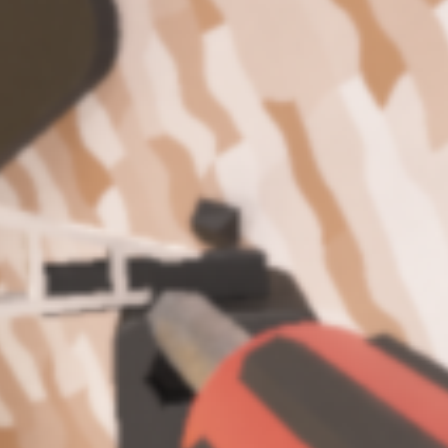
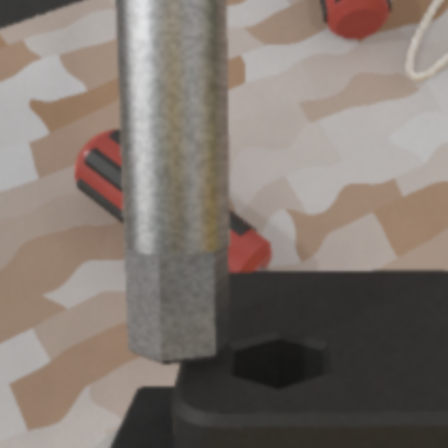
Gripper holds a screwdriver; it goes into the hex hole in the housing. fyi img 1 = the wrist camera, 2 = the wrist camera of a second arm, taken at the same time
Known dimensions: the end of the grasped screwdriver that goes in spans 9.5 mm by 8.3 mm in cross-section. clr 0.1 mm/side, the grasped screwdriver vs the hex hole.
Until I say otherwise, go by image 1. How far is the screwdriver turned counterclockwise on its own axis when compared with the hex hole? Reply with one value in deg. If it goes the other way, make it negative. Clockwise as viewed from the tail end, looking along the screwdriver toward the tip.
-12
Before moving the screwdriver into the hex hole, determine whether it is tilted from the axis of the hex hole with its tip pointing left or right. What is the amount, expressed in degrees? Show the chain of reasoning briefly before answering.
Tip at (177, 319)
50 mm back along its center line: (254, 393)
If it were straight, that would be at (178, 396)
The difference has a component of 76.0 px right
At about 8.87 px/mm, that's 76.0 / 8.87 = 8.6 mm
Its tail end leans asin(8.6 / 50) = 10° that way, so its tip points left
So: Left, 10 degrees
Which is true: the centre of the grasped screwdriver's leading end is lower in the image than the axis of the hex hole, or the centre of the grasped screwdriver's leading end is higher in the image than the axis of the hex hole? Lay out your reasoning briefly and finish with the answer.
Tip at (177, 319), hex hole at (180, 377)
Gap along the axis ≈ 0.8 mm
Pushed straight in, it lands at (177, 318)
Its miss has a component of 60.0 px up in the image
Scale that way ≈ 6.56 px/mm
Offset = 60.0 / 6.56 = 9.1 mm
So: Higher
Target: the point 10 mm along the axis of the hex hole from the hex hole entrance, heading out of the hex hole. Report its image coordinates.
(180, 393)
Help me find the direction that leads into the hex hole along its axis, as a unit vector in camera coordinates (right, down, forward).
[-0.17, -0.16, 0.97]
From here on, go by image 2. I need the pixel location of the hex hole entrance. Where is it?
(278, 357)
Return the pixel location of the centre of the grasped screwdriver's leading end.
(180, 350)
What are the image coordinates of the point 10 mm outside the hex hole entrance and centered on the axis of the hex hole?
(277, 257)
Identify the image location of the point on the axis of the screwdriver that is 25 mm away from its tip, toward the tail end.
(173, 76)
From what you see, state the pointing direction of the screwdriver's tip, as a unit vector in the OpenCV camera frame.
[0.00, 0.99, 0.16]
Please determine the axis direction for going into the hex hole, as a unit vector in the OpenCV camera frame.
[0.01, 0.95, 0.32]
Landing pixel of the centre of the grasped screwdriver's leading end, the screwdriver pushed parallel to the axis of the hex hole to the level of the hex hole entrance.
(180, 358)
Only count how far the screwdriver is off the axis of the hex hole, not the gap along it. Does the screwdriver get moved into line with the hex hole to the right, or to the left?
right
